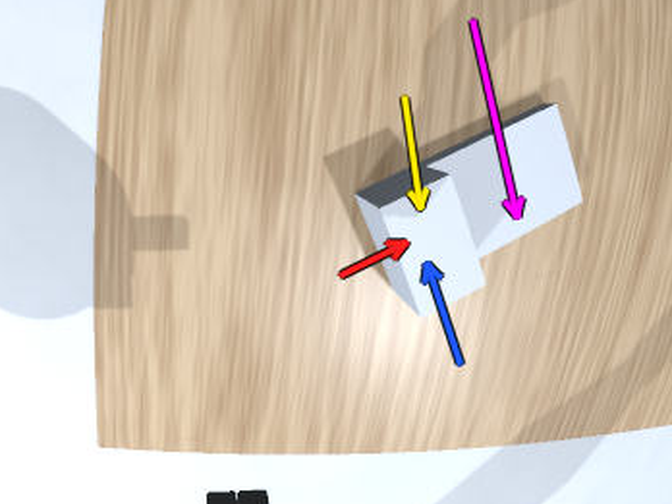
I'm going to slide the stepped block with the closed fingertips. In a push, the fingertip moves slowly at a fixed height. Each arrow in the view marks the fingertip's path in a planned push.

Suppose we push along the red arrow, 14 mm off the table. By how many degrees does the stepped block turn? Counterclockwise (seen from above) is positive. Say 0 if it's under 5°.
0
